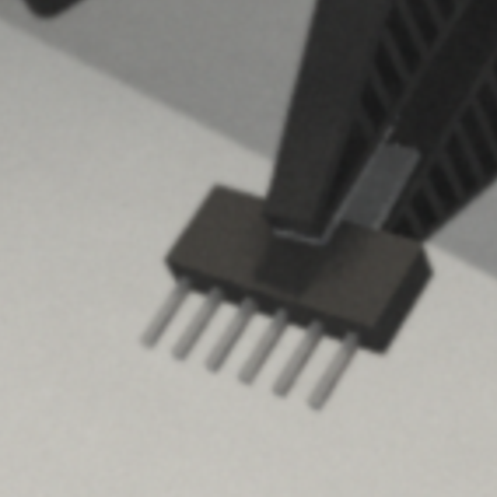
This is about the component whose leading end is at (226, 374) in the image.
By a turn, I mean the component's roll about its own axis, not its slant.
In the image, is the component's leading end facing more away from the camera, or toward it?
toward

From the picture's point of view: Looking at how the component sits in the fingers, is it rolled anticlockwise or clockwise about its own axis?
clockwise
